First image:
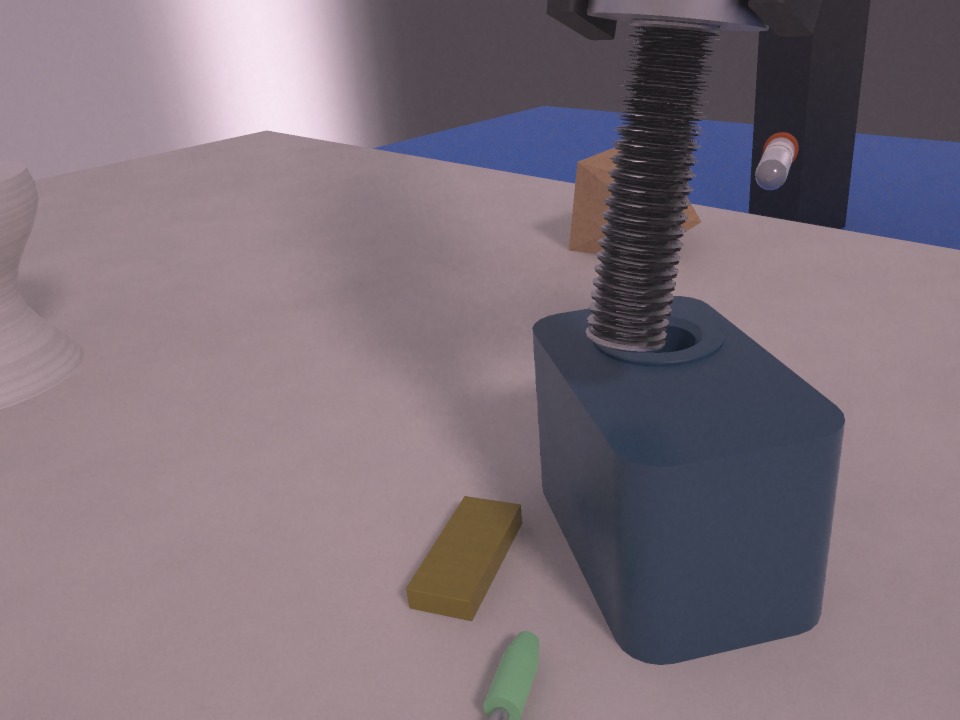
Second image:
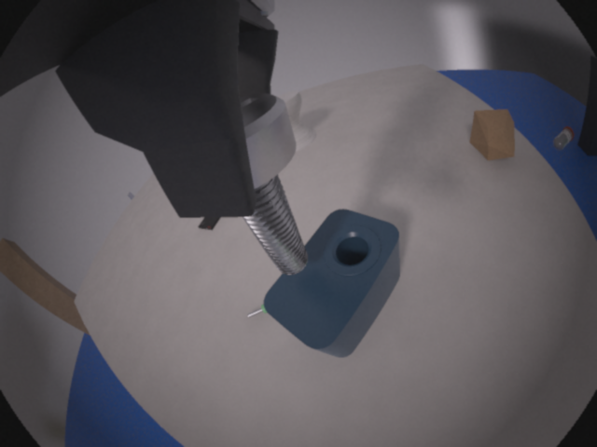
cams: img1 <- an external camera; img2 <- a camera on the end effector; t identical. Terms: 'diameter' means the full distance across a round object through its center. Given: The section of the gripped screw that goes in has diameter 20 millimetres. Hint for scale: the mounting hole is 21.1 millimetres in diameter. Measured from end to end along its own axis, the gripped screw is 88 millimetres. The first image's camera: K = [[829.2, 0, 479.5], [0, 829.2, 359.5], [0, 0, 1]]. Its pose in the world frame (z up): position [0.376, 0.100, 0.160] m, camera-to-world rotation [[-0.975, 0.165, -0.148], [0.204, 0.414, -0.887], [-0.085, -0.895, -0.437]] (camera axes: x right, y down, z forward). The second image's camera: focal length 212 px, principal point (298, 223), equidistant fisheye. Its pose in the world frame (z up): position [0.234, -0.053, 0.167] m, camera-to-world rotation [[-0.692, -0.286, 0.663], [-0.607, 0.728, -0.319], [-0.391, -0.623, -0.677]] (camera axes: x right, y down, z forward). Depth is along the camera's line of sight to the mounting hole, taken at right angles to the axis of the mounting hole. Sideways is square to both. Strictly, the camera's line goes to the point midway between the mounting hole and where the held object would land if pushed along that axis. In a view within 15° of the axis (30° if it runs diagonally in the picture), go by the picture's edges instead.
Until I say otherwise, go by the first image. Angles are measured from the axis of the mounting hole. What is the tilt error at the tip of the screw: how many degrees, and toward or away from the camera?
7° toward the camera

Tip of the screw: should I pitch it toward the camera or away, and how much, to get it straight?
Away, 7°

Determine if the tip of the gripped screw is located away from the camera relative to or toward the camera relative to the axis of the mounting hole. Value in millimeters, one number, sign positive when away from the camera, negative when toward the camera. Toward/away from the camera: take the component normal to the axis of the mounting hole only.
-33.4

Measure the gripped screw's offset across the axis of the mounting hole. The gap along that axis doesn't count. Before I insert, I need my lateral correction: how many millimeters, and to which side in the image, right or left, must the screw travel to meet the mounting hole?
8.4 mm, right

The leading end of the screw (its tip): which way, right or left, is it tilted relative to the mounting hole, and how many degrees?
Left, 9°

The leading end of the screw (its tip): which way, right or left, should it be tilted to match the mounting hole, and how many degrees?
Right, 9°
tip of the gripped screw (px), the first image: (624, 339)
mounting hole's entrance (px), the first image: (657, 333)
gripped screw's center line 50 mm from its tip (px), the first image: (658, 127)
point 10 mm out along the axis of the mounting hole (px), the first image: (657, 300)
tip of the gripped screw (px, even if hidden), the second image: (291, 260)
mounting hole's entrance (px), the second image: (351, 248)
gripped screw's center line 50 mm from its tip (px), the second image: (261, 201)
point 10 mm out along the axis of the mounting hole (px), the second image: (347, 239)
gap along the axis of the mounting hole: 13.7 mm
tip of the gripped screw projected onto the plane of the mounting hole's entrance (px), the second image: (300, 271)
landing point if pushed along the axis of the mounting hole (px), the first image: (625, 389)
